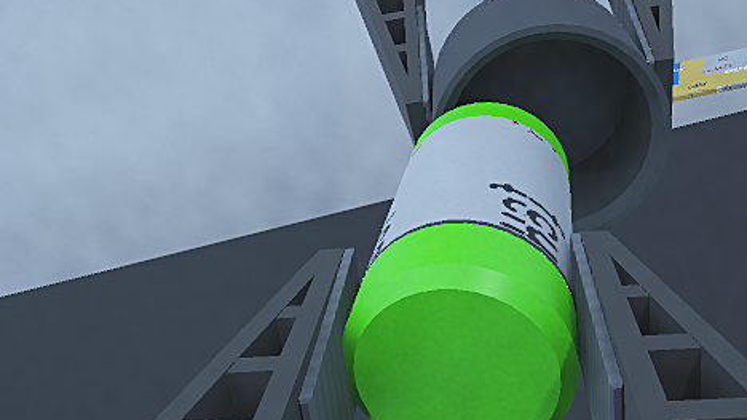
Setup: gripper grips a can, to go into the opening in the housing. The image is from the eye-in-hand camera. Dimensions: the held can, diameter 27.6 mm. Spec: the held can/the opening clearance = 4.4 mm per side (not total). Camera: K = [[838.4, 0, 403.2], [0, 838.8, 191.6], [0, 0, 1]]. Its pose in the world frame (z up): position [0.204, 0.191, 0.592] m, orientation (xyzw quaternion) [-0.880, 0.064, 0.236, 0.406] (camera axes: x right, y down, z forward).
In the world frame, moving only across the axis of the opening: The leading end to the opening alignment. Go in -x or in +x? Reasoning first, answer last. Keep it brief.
Move right ≈ 11.8 mm, along [0.97, 0.10, -0.24]
Move away from the camera ≈ -1.0 mm, along [-0.21, -0.24, -0.95]
x: 11.8 × 0.97 + -1.0 × -0.21 = 11.7 mm
Final answer: +x
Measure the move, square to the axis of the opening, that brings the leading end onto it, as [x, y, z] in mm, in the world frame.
[11.6, 1.5, -1.8]
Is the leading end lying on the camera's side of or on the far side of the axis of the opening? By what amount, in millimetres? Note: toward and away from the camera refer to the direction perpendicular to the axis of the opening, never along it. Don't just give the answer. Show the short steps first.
Leading end at (488, 173), opening at (550, 141)
Gap along the axis ≈ 5.9 mm
Pushed straight in, it lands at (487, 159)
Its miss has a component of 5.1 px away from the camera
Scale that way ≈ 5.05 px/mm
Offset = 5.1 / 5.05 = 1.0 mm
Final answer: Far side, 1.0 mm
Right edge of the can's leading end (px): (555, 162)
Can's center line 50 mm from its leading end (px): (462, 336)
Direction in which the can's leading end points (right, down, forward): [0.16, -0.42, 0.89]
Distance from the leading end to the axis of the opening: 11.8 mm
